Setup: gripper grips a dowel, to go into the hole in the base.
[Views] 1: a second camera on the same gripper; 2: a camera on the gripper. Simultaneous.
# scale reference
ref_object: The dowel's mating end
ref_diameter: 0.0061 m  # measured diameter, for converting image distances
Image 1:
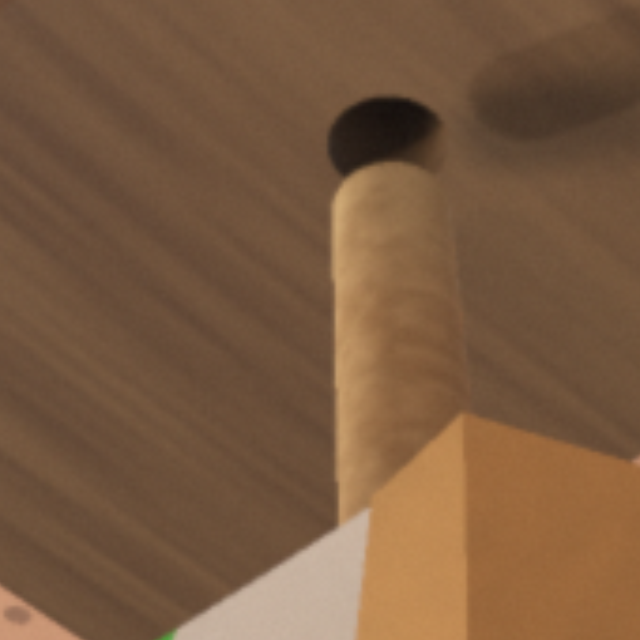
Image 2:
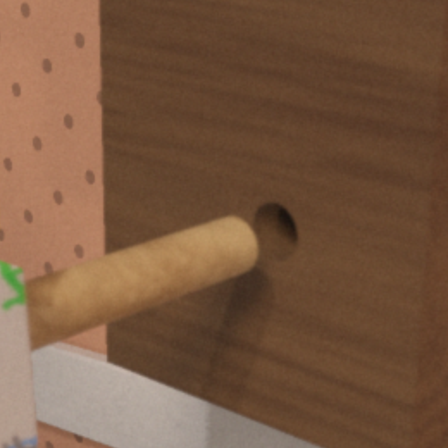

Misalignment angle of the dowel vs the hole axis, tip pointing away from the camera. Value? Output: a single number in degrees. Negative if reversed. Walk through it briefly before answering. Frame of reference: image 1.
Tip at (391, 210)
10 mm back along its center line: (399, 325)
If it were straight, that would be at (394, 333)
The difference has a component of 7.8 px towards the camera
At about 15.43 px/mm, that's 7.8 / 15.43 = 0.5 mm
Its tail end leans asin(0.5 / 10) = 3° that way, so its tip points away from the camera
Answer: 3
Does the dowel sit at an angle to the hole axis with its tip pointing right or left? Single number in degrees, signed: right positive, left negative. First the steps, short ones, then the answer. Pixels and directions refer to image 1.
Tip at (391, 210)
10 mm back along its center line: (399, 325)
If it were straight, that would be at (394, 333)
The difference has a component of 4.8 px right
At about 21.09 px/mm, that's 4.8 / 21.09 = 0.2 mm
Its tail end leans asin(0.2 / 10) = 1° that way, so its tip points left
Answer: -1
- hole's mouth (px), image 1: (388, 145)
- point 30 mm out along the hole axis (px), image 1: (395, 540)
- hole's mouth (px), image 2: (274, 231)
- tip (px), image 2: (235, 244)
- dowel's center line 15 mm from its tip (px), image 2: (129, 281)
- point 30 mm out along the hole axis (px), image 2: (50, 289)
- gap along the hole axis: 6.2 mm
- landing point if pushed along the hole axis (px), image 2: (275, 234)
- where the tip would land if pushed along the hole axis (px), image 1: (390, 142)
